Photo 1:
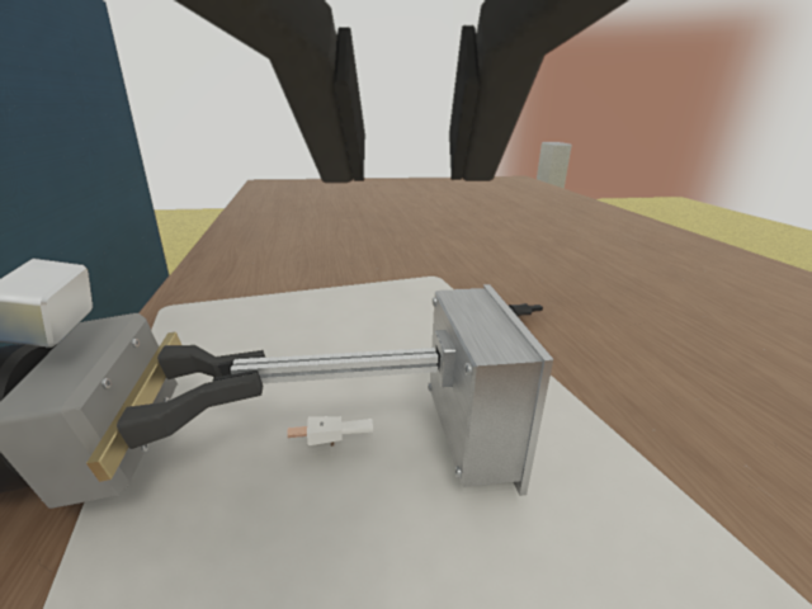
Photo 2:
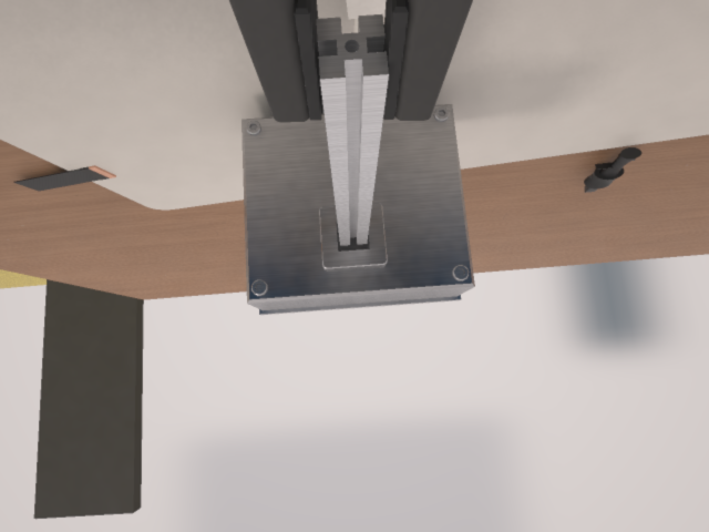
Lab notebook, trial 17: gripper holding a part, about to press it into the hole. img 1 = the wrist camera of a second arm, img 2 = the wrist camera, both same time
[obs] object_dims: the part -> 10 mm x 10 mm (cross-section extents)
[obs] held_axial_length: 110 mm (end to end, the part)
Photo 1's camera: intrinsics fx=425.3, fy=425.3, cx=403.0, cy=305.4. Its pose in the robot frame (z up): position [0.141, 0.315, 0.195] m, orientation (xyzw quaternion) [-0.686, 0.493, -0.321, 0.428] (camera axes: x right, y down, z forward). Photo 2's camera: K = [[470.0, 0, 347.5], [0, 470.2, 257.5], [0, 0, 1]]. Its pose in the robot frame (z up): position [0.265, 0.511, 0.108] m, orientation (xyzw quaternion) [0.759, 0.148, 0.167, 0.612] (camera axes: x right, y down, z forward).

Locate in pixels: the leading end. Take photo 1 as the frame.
(435, 359)
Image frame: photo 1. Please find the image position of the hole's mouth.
(437, 358)
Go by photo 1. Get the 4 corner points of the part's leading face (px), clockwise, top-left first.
(434, 347), (438, 356), (437, 372), (433, 362)
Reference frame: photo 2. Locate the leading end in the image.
(352, 231)
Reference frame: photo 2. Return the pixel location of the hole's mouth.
(352, 235)
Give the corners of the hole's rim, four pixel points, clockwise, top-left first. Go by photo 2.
(336, 221), (367, 218), (369, 249), (338, 251)
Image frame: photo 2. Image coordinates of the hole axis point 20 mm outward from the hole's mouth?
(352, 220)
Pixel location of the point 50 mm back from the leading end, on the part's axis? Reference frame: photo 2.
(352, 186)
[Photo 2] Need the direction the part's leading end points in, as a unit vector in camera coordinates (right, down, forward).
[0.01, 0.19, 0.98]
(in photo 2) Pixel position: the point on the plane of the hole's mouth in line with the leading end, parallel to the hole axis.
(352, 232)
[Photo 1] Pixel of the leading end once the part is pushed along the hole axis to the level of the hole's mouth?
(437, 359)
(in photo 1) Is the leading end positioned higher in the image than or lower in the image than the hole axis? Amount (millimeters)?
Lower, 1 mm
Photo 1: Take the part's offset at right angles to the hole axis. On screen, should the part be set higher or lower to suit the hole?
higher
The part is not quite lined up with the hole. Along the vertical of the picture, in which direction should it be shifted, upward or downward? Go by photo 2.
Downward
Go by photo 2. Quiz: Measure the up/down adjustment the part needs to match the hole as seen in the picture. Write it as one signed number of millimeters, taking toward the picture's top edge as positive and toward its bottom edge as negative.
-1 mm
